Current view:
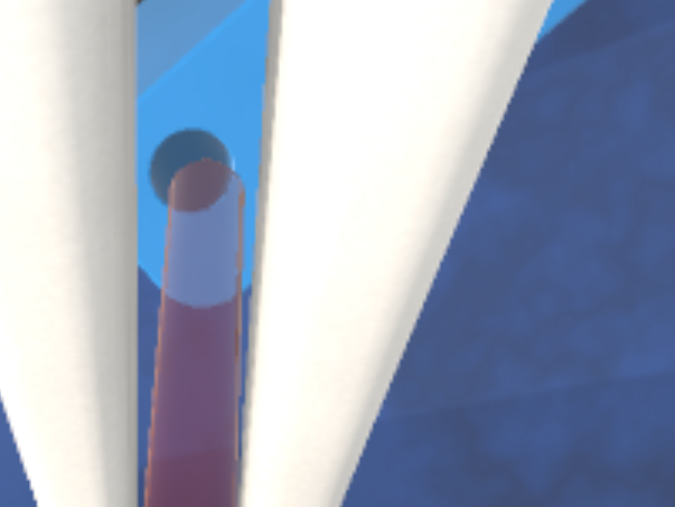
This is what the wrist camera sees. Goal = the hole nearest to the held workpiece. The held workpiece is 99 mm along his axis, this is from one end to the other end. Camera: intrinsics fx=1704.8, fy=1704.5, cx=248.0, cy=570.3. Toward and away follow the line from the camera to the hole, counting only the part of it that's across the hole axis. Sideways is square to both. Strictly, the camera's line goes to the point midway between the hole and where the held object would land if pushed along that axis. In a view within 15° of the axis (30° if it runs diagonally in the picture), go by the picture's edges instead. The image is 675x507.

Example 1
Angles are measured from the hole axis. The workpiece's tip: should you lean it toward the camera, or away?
away
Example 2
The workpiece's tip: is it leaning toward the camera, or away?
toward
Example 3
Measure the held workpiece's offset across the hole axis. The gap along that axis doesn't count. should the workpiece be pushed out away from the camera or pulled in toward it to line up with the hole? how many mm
pushed out away from the camera, 2.0 mm
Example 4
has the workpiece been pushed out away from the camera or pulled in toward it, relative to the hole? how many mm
pulled in toward the camera, 2.0 mm
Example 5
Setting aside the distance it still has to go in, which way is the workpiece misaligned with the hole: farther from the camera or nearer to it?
Nearer
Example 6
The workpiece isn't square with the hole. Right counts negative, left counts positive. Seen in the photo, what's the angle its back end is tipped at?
15°
